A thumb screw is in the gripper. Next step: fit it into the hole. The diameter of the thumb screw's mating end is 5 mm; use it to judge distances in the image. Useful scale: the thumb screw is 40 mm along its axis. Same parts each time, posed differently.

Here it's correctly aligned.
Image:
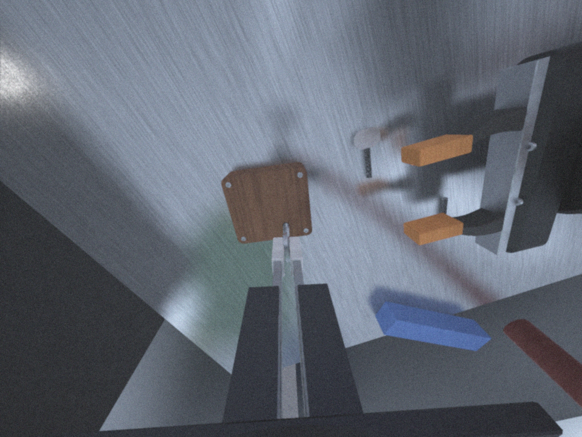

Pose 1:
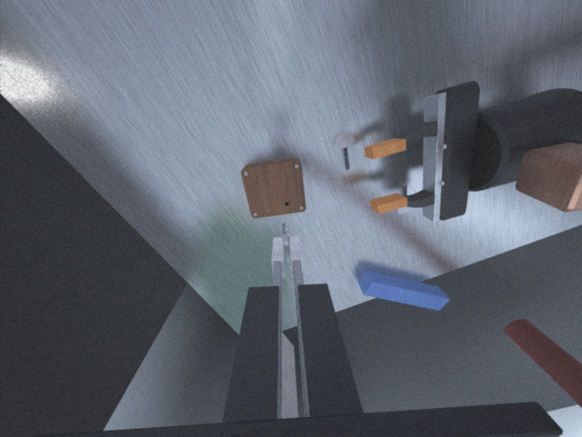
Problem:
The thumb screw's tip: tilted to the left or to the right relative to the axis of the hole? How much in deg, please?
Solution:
Left, 1°

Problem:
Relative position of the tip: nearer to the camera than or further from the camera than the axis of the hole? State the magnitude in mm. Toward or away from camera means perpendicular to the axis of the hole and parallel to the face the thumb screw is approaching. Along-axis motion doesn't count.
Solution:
Nearer, 7.3 mm

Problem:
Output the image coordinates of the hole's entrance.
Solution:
[286, 203]

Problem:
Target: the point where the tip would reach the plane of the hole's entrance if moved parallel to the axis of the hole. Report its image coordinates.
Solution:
[283, 198]

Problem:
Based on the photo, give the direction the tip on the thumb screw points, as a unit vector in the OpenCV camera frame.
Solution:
[-0.06, -0.45, 0.89]

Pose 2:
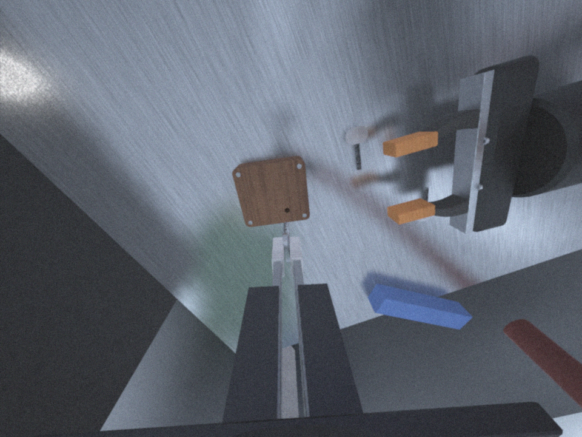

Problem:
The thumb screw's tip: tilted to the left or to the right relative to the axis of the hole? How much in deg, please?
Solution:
Right, 1°

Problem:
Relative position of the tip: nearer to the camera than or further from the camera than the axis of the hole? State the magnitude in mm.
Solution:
Nearer, 0.6 mm

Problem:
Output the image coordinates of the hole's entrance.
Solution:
[287, 210]

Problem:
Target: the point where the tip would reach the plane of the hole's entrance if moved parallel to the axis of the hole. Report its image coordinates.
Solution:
[285, 209]

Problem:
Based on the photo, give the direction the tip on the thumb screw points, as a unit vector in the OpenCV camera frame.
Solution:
[-0.03, -0.47, 0.88]

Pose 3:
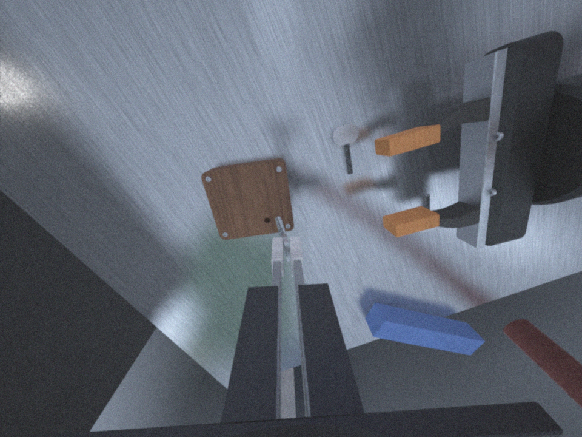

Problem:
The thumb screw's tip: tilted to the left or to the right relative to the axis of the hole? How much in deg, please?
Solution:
Left, 13°

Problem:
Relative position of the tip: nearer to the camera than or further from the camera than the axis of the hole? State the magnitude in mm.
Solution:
Nearer, 4.7 mm

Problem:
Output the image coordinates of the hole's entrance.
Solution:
[267, 220]

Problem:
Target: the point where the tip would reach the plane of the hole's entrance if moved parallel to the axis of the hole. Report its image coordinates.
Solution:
[278, 216]

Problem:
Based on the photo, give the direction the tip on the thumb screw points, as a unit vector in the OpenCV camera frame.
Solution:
[-0.22, -0.63, 0.75]

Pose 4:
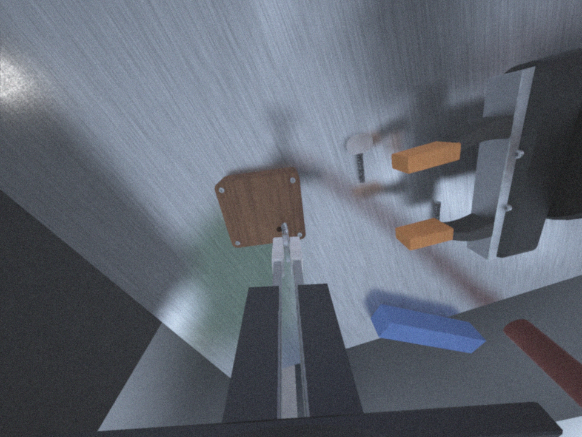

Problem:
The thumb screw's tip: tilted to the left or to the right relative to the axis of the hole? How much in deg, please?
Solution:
Left, 2°

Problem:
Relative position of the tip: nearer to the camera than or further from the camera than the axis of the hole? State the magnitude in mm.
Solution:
Nearer, 4.2 mm

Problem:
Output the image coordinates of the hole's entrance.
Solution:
[279, 229]

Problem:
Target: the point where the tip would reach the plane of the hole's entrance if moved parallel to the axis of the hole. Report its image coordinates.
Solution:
[284, 225]

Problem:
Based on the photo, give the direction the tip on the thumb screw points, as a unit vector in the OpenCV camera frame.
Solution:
[-0.08, -0.45, 0.89]

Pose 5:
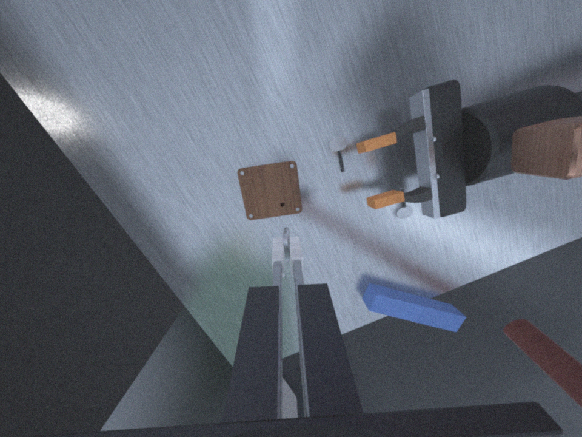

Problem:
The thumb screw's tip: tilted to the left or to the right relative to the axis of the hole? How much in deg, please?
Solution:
Right, 1°

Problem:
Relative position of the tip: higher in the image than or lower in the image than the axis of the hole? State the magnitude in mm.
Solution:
Lower, 8.0 mm

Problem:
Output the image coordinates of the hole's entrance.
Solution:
[282, 204]

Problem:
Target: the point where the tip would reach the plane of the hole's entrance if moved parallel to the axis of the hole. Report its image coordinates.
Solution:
[285, 211]

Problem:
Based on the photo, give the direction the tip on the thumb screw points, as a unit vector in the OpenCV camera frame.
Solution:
[-0.03, -0.32, 0.95]

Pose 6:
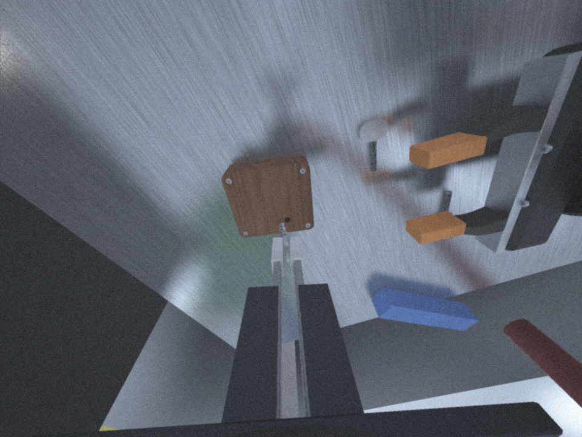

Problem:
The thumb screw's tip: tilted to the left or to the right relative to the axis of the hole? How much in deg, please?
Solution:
Left, 6°

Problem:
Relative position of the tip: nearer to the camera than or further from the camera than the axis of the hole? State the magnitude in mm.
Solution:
Further, 3.4 mm

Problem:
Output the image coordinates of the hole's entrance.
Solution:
[287, 219]

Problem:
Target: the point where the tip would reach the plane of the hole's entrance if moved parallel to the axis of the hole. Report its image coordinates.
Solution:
[281, 223]

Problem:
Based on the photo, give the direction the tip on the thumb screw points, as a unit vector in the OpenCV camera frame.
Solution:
[-0.14, -0.45, 0.88]

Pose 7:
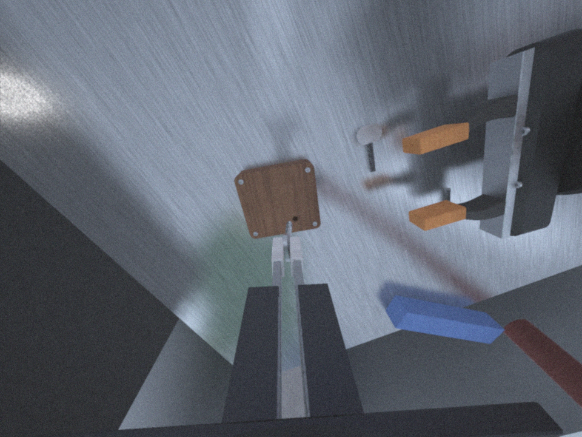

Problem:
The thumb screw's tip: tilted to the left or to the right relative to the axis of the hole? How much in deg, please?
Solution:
Right, 5°

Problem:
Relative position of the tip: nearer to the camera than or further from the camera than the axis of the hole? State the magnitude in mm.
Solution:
Nearer, 1.0 mm

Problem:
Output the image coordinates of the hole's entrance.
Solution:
[295, 219]

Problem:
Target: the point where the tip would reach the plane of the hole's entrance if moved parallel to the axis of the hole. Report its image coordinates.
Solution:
[288, 218]

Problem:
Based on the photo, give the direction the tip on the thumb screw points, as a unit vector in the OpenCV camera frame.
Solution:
[0.04, -0.49, 0.87]
